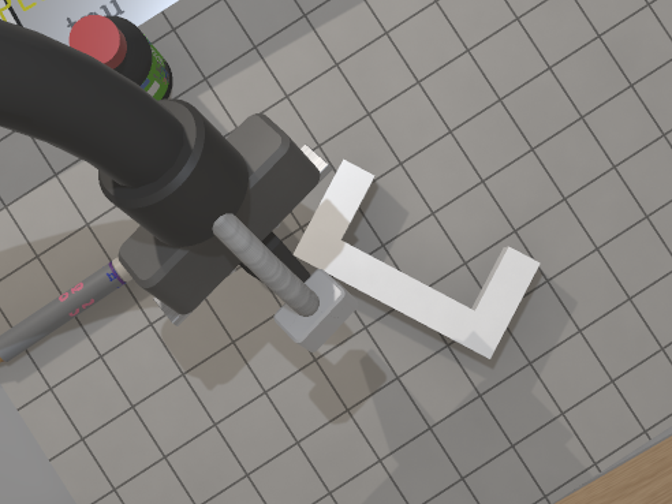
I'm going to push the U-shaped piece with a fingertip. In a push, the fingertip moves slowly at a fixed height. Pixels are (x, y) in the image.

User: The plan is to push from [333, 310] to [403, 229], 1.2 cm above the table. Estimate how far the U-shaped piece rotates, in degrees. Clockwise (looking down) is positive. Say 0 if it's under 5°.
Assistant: 36
